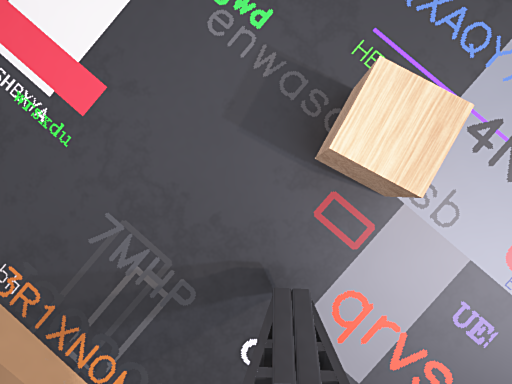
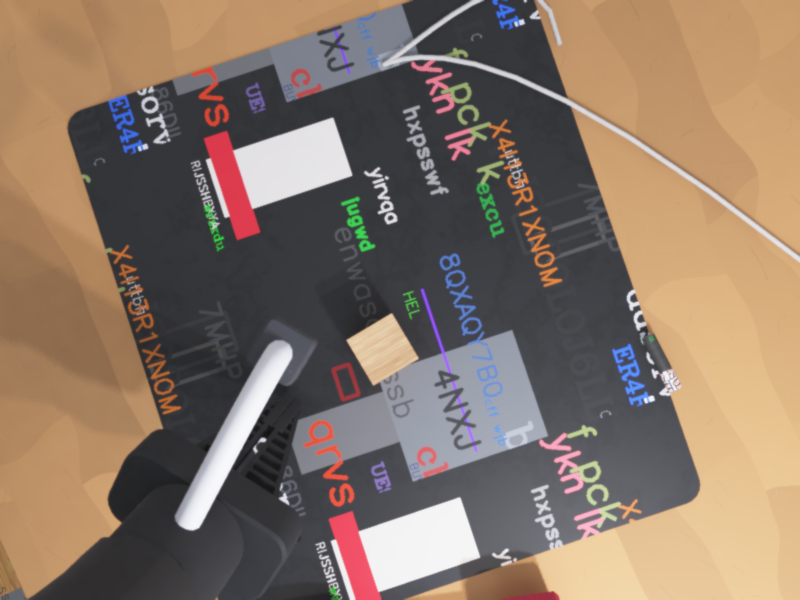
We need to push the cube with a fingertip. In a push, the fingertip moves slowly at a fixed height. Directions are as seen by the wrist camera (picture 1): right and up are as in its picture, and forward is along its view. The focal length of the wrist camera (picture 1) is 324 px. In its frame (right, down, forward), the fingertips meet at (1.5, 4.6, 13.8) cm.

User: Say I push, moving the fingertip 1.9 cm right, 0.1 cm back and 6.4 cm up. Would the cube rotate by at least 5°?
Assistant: Yes.

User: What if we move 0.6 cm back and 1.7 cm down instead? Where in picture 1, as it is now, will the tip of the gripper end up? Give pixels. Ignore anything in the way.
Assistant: (292, 345)

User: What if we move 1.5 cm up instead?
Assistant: (290, 263)
